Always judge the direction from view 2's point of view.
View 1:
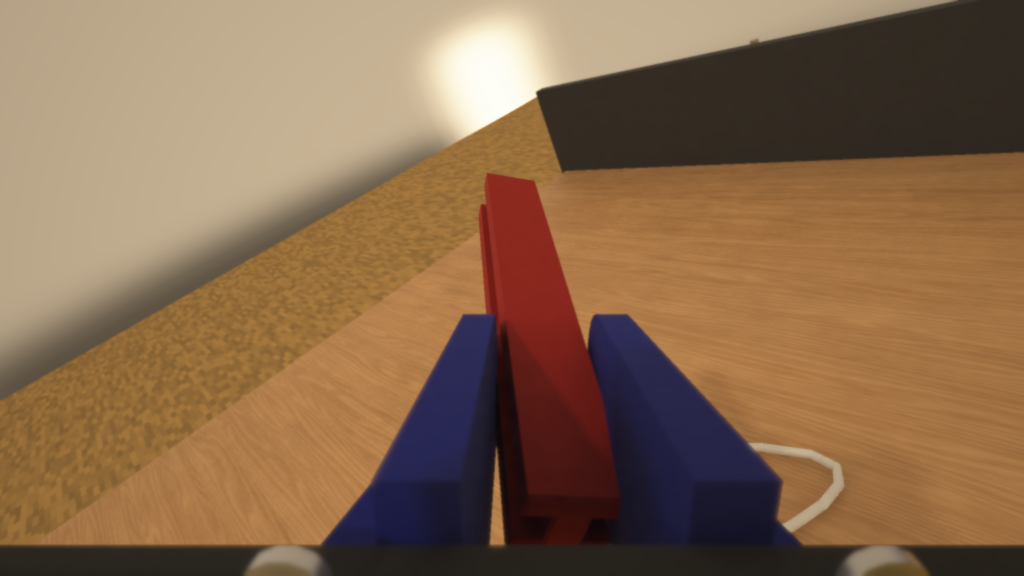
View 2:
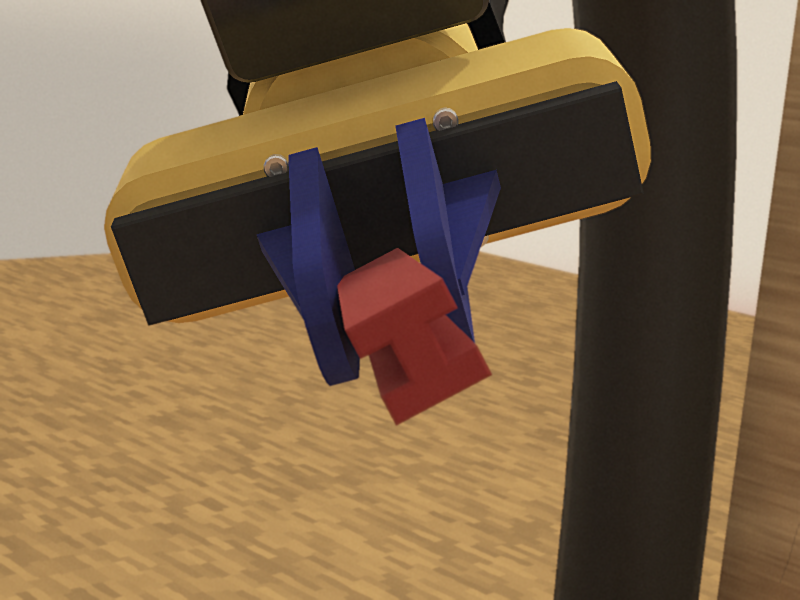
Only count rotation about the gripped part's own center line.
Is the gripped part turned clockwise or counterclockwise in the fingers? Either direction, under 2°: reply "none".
Counterclockwise

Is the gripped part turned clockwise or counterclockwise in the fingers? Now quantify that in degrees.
13° counterclockwise
